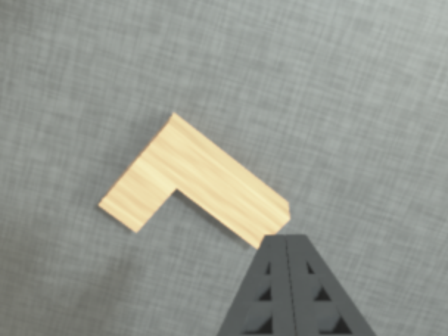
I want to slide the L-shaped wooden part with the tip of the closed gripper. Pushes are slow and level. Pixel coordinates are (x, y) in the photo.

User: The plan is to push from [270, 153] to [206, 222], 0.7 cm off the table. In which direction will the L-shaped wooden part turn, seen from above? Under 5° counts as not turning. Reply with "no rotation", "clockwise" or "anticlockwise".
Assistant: clockwise
